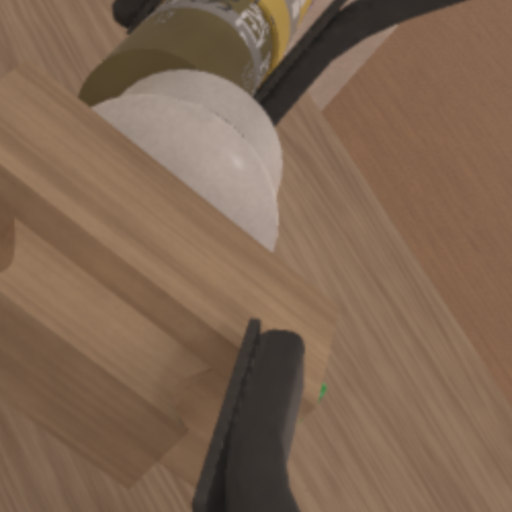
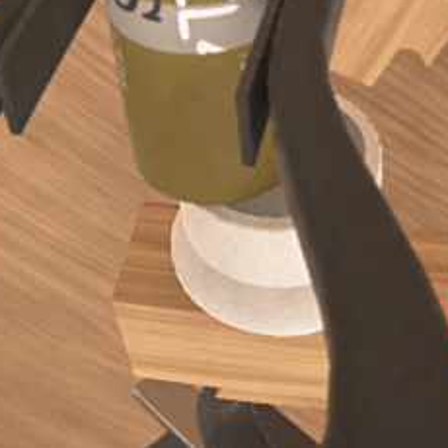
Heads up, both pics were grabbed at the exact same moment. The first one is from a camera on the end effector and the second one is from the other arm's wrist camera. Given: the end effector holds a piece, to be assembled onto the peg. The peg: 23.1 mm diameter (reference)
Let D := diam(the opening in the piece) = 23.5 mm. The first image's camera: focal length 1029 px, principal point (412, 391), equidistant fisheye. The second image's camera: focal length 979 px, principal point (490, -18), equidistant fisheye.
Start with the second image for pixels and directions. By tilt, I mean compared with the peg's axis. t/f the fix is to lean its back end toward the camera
true
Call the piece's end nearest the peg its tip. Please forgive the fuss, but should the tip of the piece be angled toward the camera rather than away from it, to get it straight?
No
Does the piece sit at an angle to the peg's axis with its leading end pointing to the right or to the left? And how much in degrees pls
0°
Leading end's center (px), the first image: (190, 158)
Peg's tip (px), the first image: (149, 123)
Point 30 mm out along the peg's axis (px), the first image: (84, 211)
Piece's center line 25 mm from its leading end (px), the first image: (140, 236)
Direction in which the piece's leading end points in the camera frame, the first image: [0.07, -0.59, 0.81]
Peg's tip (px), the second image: (218, 142)
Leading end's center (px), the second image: (277, 150)
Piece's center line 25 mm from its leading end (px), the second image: (286, 266)
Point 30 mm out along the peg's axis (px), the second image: (237, 283)
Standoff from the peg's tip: 1 mm
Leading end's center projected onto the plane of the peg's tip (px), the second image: (277, 147)
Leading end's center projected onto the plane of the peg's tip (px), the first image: (190, 156)
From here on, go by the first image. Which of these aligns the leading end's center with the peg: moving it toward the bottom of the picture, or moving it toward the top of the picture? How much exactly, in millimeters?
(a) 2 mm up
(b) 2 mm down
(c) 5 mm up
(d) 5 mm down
c
